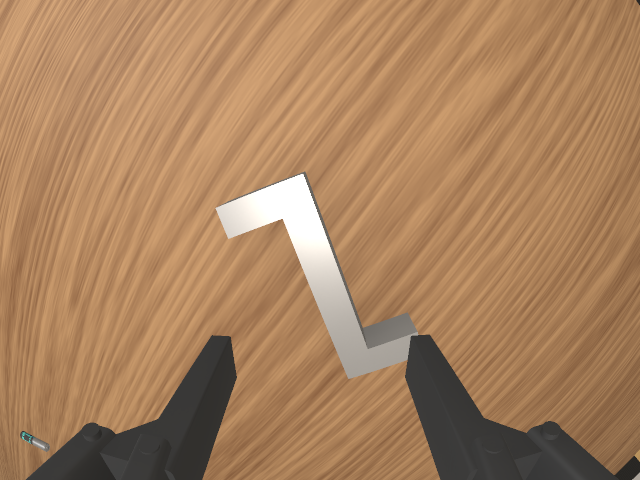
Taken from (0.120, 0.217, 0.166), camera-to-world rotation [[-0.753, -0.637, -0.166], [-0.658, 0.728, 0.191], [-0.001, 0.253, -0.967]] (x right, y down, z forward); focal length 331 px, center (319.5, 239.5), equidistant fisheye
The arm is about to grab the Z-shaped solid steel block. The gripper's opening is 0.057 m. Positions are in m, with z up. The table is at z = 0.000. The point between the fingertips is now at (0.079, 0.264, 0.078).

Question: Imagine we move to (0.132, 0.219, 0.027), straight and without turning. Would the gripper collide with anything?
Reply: No.

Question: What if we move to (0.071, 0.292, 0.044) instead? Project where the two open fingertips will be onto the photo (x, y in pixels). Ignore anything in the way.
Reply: (230, 360) and (356, 362)

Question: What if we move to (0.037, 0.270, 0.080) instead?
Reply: (317, 431) and (464, 420)

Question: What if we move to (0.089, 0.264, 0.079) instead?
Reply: (208, 341) and (387, 343)

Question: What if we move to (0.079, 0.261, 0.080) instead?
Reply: (237, 356) and (416, 355)

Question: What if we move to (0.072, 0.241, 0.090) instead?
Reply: (291, 345) and (486, 335)

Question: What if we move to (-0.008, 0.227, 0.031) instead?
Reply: (441, 348) and (531, 337)

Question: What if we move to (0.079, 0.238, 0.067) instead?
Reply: (287, 290) and (454, 287)
